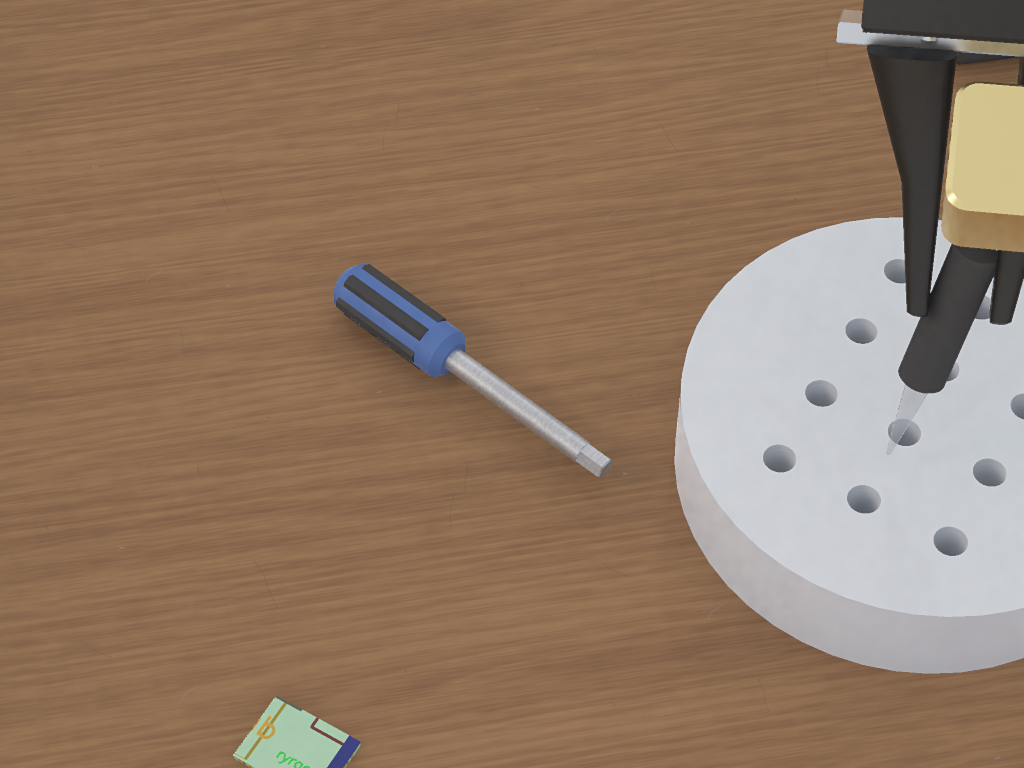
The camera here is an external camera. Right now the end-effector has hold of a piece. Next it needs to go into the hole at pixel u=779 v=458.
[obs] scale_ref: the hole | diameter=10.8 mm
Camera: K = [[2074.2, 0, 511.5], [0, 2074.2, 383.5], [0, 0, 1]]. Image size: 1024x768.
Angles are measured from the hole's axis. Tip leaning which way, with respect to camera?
Toward the camera.

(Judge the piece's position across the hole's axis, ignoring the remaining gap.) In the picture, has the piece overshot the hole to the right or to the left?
It has overshot to the right.

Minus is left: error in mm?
33.2 mm

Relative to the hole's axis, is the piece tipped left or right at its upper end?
Right

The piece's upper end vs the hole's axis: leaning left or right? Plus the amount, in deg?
Right, 8°
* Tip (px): [888, 453]
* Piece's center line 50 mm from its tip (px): [940, 333]
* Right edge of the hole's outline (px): [796, 462]
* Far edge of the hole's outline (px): [782, 445]
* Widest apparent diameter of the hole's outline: 34 px
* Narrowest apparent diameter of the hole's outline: 27 px
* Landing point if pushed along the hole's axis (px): [885, 465]
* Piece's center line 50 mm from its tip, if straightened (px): [911, 360]
